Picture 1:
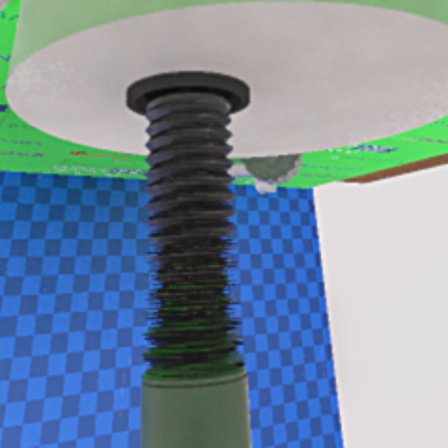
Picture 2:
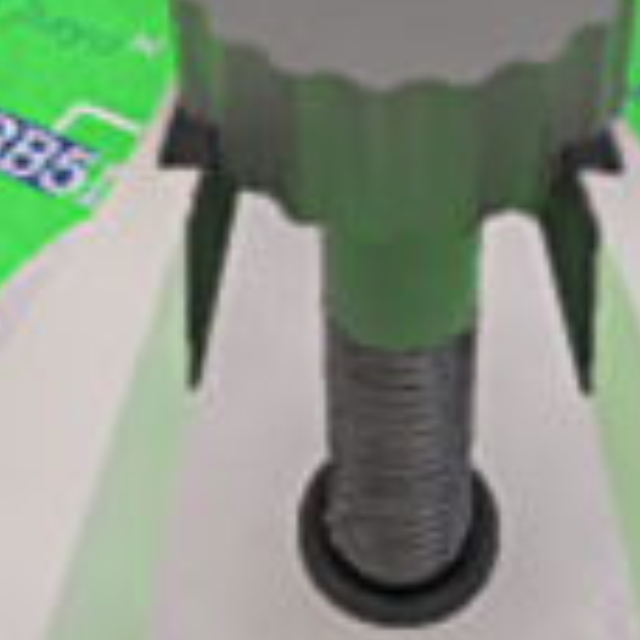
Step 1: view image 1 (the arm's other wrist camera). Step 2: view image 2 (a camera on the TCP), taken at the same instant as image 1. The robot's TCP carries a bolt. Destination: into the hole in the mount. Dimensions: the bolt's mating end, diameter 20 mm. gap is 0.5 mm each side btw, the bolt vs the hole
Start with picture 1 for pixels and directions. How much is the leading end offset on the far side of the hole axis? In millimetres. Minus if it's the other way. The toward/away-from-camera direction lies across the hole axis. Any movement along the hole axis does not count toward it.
-0.1
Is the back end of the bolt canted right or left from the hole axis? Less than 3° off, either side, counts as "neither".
neither
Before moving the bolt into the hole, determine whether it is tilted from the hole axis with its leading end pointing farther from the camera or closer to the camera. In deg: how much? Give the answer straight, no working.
0°
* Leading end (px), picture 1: (188, 104)
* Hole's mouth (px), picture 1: (188, 103)
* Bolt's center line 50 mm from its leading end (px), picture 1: (194, 369)
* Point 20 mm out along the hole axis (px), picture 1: (189, 194)
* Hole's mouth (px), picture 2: (398, 521)
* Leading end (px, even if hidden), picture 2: (399, 521)
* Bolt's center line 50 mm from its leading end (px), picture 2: (399, 289)
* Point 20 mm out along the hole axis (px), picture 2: (401, 437)
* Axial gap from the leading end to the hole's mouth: 0.3 mm
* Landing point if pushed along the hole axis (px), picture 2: (399, 522)
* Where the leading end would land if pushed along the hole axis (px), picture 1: (188, 103)
